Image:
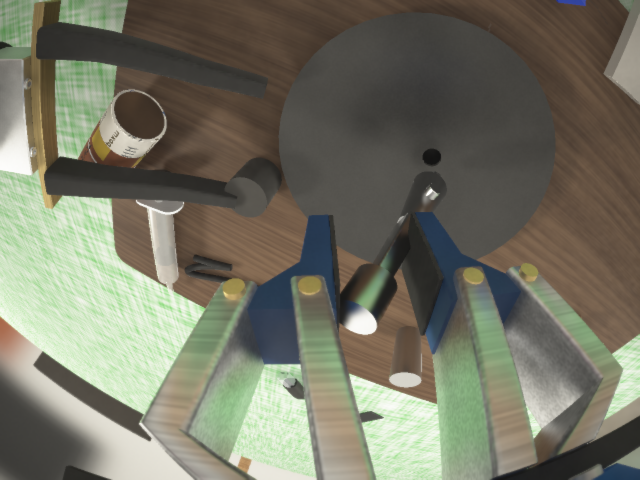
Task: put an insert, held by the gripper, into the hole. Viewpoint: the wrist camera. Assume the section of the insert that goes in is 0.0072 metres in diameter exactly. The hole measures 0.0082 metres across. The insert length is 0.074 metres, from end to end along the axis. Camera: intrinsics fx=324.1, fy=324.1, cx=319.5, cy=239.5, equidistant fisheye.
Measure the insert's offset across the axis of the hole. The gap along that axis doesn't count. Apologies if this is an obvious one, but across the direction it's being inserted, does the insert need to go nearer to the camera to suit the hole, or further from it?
nearer

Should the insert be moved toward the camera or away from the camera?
toward the camera

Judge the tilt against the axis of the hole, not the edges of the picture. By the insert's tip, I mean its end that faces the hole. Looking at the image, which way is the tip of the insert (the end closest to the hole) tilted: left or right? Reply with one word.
right

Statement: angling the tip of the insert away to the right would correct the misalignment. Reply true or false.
false

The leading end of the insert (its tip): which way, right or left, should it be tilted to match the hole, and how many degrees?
Left, 17.6°
